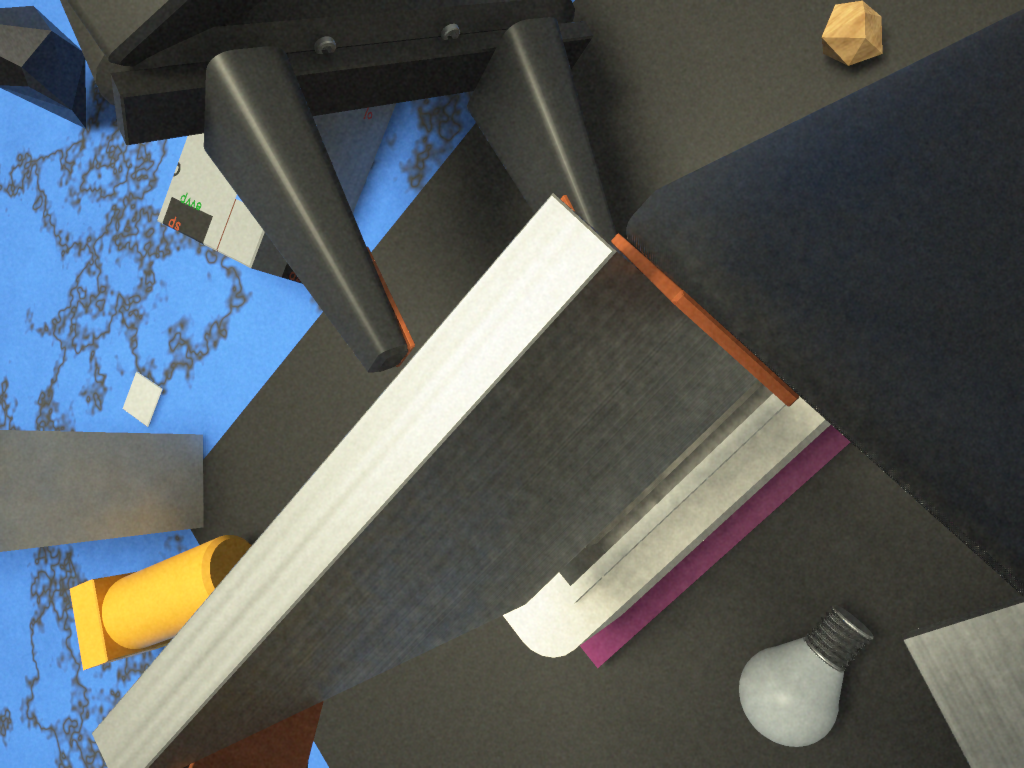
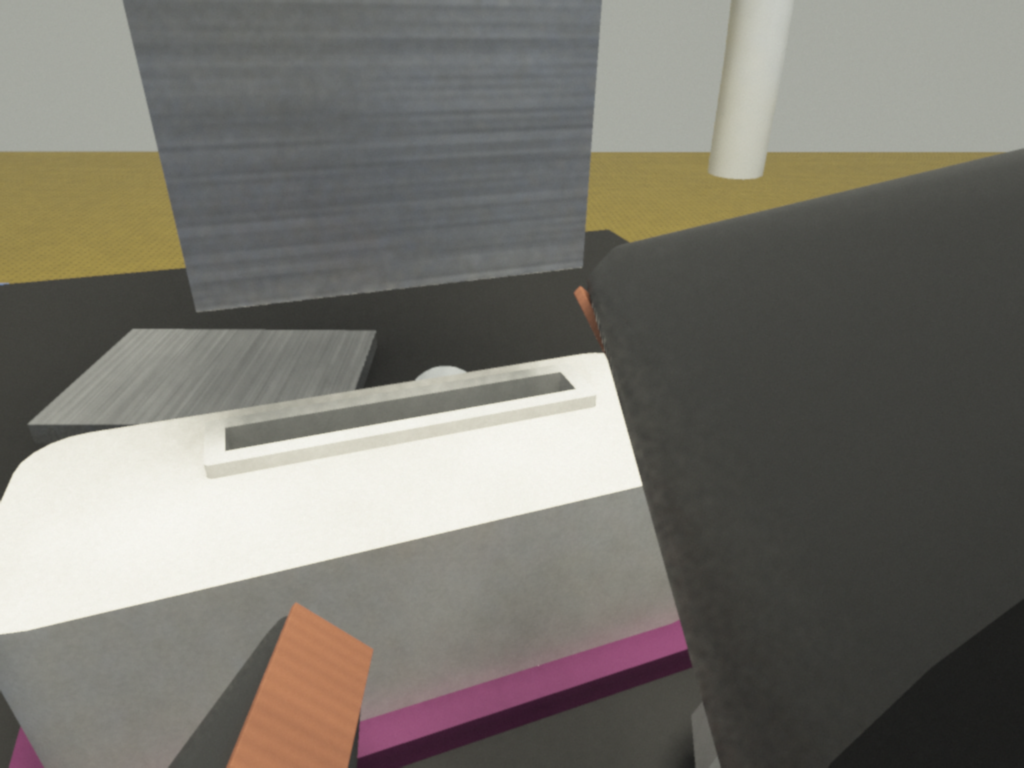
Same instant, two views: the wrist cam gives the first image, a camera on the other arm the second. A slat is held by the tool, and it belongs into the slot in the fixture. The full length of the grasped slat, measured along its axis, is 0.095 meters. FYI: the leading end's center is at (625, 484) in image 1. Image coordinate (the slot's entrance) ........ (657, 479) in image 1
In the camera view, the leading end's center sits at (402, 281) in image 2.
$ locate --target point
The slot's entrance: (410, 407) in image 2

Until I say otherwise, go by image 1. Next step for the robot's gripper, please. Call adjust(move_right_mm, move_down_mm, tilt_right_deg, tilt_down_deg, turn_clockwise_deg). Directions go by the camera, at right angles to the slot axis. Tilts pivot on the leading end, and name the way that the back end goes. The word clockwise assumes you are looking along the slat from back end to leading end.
adjust(0.1, 0.0, 0, 0, 0)
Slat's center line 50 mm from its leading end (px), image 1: (525, 499)
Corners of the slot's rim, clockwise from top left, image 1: (549, 560), (753, 361), (780, 386), (570, 586)
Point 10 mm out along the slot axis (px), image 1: (646, 480)
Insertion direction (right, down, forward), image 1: [0.44, 0.08, 0.89]
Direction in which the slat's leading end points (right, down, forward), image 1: [0.44, 0.08, 0.90]
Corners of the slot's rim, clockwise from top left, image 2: (224, 427), (560, 371), (576, 389), (224, 451)
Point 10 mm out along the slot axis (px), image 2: (407, 363)
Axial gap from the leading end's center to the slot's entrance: 26.6 mm
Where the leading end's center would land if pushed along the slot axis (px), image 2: (411, 407)
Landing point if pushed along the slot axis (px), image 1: (657, 479)
